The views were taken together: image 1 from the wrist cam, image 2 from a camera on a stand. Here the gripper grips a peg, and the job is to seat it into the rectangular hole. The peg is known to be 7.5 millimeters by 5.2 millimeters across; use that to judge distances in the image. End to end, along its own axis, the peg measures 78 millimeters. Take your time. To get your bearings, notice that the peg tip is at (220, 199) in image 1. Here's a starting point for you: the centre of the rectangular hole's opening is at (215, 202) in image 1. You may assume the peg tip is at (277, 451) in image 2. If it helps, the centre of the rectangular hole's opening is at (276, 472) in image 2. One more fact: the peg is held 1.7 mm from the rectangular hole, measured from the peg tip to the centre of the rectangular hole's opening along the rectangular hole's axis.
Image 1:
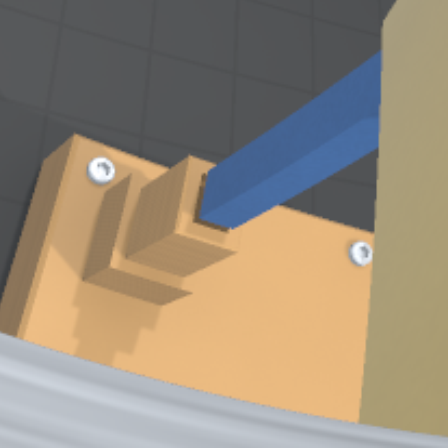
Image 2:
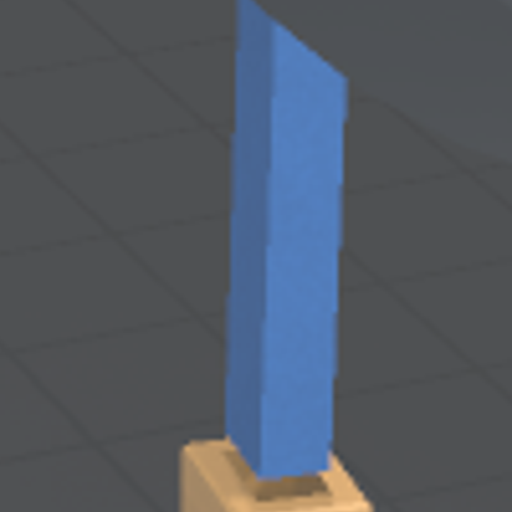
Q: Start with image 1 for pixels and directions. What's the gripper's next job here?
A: It's lined up and straight, so guide it straight in.
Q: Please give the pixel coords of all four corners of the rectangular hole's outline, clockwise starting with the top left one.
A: (202, 172), (236, 184), (228, 233), (192, 222)
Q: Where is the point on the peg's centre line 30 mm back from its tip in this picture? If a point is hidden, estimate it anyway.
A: (346, 121)
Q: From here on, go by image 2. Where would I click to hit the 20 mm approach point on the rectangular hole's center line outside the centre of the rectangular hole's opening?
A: (286, 214)
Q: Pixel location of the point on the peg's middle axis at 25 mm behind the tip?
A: (288, 125)
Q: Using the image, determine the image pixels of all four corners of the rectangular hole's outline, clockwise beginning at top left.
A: (221, 451), (295, 442), (332, 492), (257, 502)
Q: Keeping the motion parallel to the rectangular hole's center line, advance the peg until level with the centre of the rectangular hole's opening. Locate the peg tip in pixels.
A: (276, 472)
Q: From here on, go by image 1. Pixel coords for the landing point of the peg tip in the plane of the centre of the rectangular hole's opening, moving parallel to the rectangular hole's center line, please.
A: (214, 203)
